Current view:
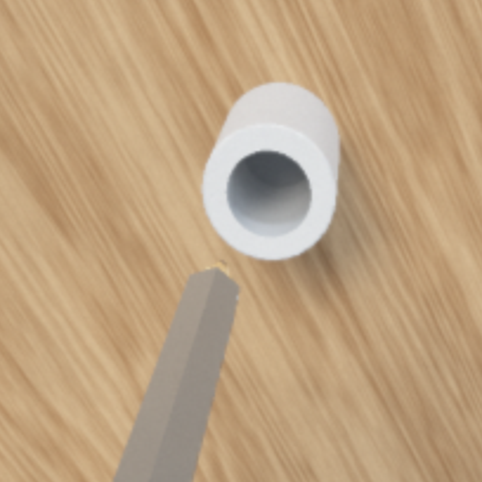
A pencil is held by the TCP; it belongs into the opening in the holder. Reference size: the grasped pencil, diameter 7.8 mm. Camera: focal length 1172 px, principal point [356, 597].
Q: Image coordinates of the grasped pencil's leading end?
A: [222, 263]
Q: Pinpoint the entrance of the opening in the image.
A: [268, 194]
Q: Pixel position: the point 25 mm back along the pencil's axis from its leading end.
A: [201, 329]
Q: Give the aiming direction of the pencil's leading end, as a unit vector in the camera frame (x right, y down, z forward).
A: [0.01, -0.56, 0.83]
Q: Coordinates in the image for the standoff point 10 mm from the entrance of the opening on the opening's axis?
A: [264, 211]
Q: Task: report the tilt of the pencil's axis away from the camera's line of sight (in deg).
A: 19°
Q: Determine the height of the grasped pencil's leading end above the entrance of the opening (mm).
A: 43.9 mm
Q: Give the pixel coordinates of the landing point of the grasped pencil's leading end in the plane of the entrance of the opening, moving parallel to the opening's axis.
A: [248, 179]
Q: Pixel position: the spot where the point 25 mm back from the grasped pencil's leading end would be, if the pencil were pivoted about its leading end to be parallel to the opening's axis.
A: [201, 329]
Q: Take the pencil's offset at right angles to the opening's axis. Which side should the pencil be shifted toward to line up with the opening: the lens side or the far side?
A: the far side
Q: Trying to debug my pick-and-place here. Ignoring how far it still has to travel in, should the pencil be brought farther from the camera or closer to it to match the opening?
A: Farther
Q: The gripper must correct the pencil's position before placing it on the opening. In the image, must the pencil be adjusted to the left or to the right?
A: To the right
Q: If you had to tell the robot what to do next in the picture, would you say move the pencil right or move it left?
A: I'd say move it right.
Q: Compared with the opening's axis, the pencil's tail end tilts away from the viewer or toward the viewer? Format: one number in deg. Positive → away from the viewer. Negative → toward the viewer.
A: 0
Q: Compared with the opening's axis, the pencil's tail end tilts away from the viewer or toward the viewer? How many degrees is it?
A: 0°
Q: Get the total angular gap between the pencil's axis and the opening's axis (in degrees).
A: 0°
